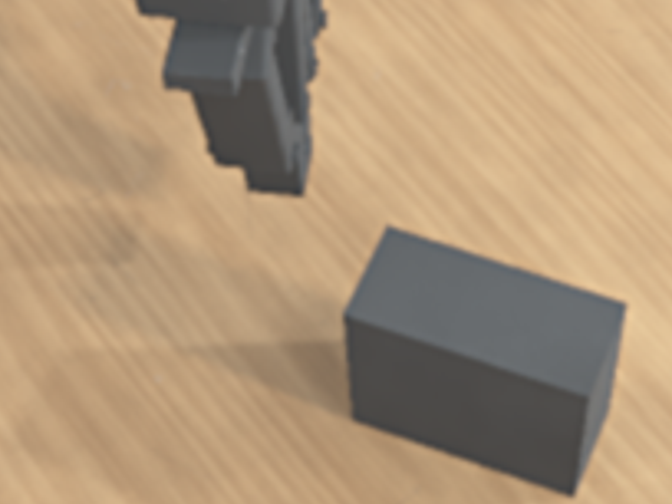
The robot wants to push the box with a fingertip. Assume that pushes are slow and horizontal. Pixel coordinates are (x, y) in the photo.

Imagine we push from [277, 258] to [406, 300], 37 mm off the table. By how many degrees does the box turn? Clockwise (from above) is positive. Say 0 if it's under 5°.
0
